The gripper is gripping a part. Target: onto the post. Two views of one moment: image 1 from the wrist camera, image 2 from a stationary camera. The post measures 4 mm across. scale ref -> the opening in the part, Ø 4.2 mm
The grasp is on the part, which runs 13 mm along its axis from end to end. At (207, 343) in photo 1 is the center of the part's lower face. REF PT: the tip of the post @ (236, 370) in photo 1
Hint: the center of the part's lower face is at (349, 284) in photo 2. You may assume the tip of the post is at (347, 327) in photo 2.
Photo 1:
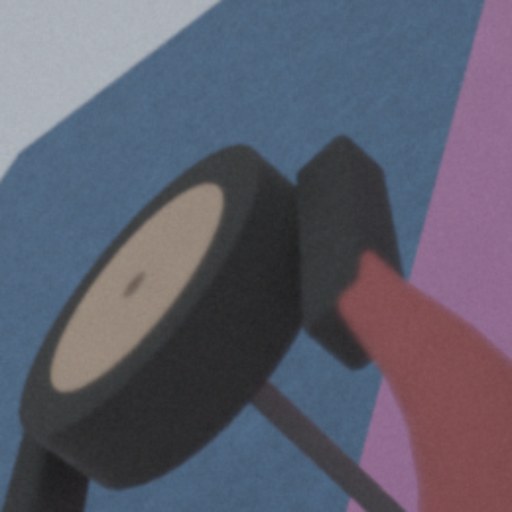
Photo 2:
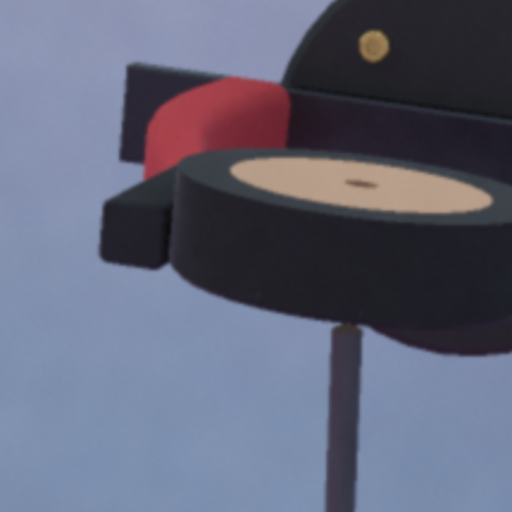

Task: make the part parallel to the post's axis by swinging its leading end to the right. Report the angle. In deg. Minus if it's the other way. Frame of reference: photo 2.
5

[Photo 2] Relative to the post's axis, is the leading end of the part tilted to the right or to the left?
Left

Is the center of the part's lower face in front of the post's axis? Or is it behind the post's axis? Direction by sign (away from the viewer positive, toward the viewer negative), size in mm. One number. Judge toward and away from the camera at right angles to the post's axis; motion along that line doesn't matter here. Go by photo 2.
0.0

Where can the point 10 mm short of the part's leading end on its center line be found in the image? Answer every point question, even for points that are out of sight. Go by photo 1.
(149, 297)

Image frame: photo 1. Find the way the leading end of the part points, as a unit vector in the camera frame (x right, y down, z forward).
[0.73, 0.59, 0.33]

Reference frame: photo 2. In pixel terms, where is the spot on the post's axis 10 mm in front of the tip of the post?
(350, 248)

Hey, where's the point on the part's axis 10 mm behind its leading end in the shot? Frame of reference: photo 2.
(358, 204)

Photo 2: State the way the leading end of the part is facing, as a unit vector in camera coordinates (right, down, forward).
[-0.11, 0.95, 0.30]

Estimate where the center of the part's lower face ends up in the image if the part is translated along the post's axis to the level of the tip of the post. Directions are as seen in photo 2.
(347, 327)

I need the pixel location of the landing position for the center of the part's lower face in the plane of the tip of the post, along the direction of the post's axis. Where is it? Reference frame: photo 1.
(235, 370)
